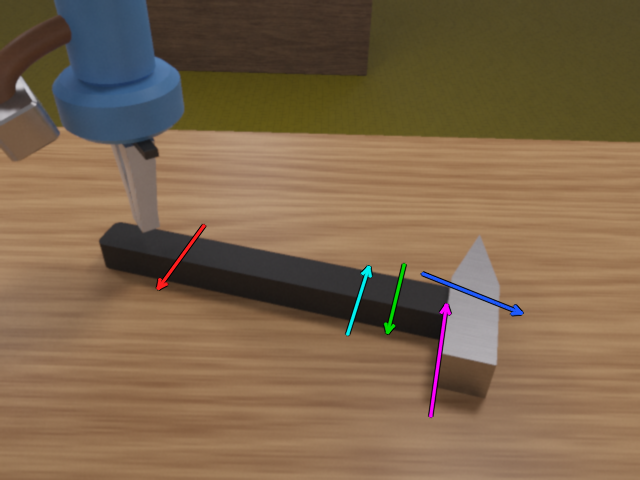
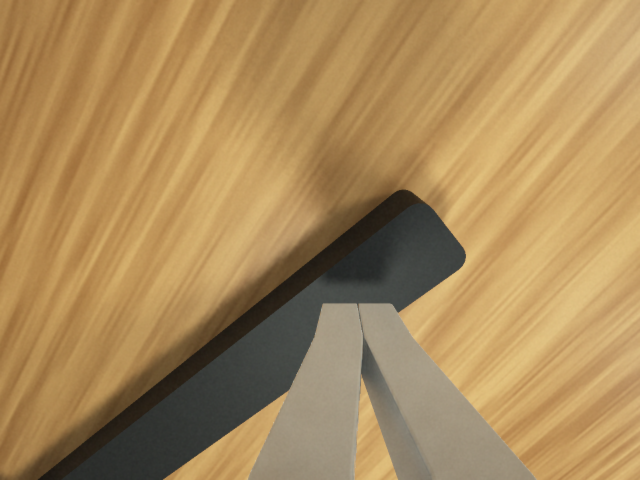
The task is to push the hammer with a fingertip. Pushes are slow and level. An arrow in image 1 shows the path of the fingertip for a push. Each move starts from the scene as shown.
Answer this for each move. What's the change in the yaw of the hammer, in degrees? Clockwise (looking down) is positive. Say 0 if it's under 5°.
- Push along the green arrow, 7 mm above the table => -41
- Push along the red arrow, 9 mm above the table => -16
